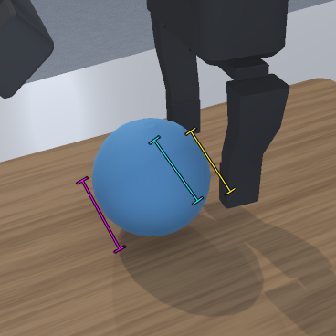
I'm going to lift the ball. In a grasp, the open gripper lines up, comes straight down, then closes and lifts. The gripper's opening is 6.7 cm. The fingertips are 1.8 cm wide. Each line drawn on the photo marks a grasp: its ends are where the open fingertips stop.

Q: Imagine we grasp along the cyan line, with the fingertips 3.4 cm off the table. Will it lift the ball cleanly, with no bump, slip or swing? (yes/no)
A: yes
